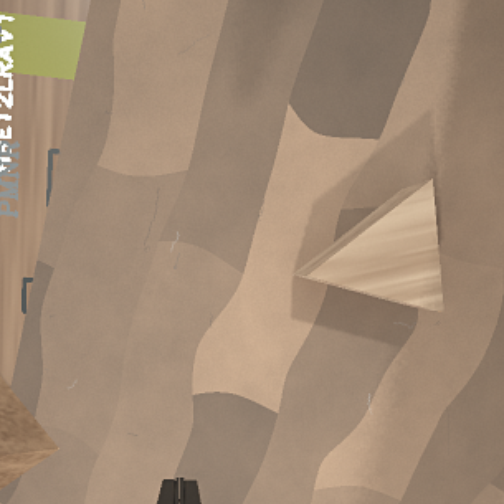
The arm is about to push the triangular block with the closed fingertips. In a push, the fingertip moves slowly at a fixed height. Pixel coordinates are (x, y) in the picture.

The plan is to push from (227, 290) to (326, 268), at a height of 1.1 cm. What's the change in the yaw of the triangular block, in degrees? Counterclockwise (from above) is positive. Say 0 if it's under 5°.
0
